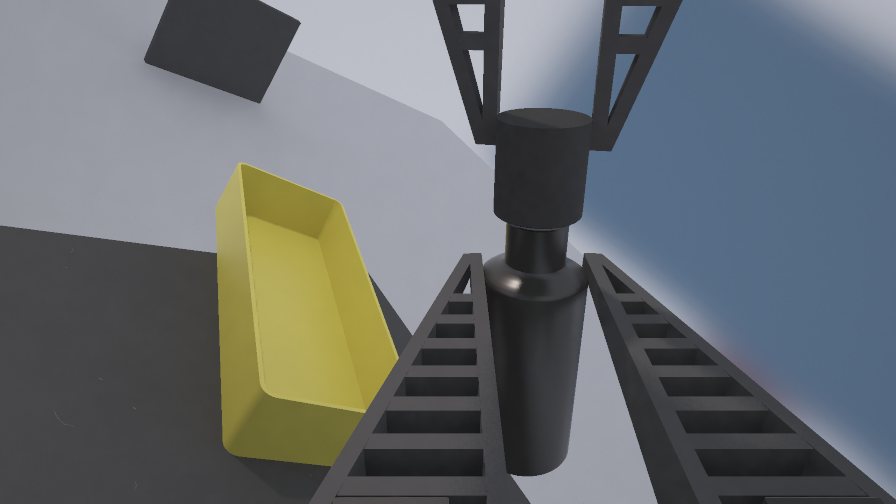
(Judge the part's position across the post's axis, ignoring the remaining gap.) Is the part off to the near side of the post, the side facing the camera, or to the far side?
near
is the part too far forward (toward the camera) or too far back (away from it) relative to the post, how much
too far forward, 8.6 mm
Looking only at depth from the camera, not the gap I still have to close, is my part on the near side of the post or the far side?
It's on the near side.
